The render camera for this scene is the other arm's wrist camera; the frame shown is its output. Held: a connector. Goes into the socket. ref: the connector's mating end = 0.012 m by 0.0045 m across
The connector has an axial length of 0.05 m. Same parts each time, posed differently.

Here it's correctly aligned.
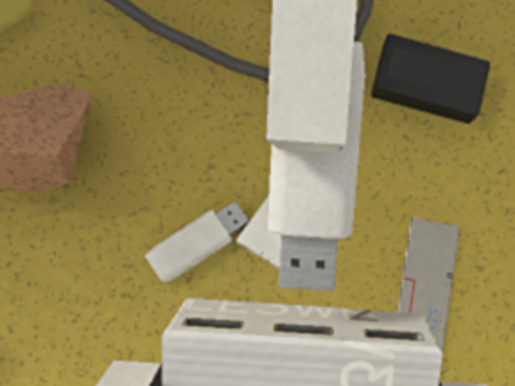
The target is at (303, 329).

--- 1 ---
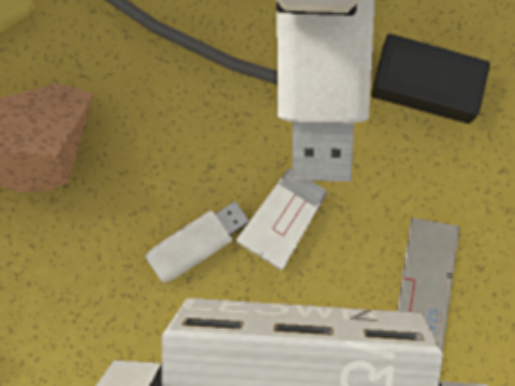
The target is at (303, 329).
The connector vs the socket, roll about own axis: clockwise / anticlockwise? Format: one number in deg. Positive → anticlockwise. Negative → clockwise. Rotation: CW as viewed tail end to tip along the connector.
0.0
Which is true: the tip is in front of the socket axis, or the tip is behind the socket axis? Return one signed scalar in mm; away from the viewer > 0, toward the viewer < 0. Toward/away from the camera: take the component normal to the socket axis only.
-2
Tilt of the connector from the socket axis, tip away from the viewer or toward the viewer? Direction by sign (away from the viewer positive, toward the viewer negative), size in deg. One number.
7.1

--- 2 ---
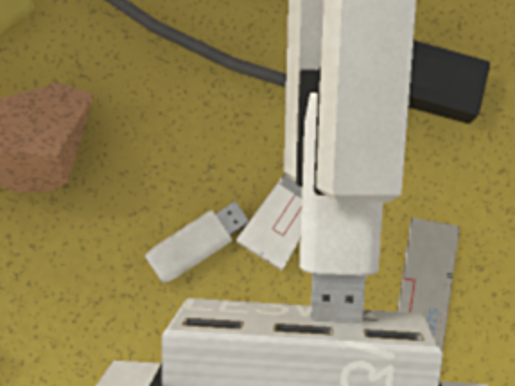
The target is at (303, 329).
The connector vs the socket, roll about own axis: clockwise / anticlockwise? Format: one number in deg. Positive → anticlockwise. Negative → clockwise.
-0.9
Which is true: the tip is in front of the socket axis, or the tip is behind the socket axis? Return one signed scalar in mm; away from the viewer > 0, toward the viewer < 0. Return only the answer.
8
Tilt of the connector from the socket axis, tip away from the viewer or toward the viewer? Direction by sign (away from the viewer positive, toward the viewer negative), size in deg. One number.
0.0
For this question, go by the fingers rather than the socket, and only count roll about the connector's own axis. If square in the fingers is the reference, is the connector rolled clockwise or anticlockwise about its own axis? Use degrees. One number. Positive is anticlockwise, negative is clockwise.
-17.6
